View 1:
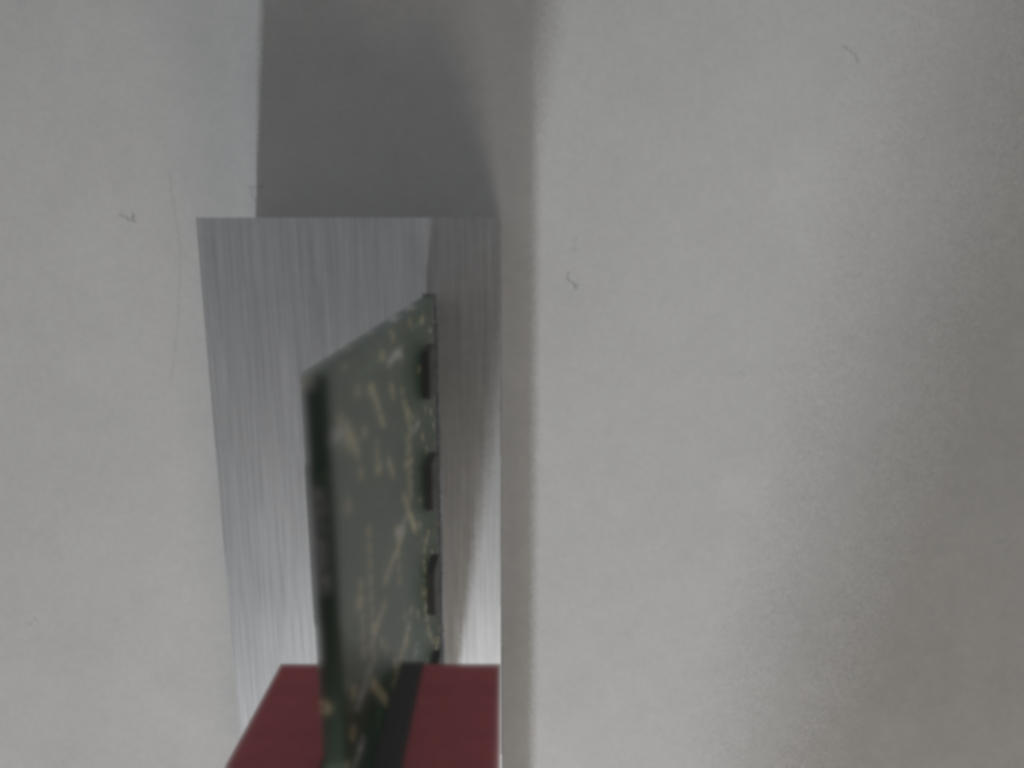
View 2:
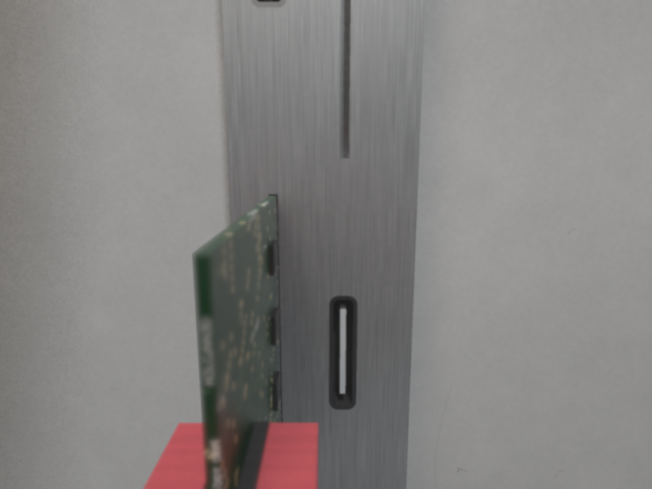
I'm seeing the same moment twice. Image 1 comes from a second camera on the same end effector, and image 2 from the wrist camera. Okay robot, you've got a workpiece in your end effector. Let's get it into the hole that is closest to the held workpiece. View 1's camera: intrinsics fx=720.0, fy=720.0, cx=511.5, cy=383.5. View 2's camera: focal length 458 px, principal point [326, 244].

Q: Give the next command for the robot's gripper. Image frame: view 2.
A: It's lined up and straight, so slide it straight in.
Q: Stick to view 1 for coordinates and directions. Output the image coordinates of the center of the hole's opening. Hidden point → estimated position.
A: [435, 546]
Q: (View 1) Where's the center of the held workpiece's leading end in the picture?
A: [433, 552]
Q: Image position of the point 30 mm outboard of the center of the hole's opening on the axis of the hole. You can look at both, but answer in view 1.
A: [407, 662]
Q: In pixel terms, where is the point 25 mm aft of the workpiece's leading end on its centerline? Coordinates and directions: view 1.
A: [410, 646]
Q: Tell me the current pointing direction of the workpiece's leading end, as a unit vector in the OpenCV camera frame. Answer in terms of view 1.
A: [0.00, -0.20, 0.98]
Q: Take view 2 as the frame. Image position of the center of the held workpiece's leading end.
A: [276, 357]
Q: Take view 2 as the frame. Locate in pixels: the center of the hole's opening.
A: [276, 354]
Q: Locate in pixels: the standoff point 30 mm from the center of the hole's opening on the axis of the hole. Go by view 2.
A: [258, 429]
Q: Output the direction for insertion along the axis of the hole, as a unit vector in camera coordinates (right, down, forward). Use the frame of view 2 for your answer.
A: [0.00, -0.19, 0.98]
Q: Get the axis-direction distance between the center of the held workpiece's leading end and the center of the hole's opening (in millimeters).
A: 1.8 mm
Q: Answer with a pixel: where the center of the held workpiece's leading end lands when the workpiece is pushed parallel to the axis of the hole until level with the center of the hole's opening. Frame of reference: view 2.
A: [277, 353]
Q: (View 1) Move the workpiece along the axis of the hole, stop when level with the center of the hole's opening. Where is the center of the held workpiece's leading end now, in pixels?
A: [435, 546]
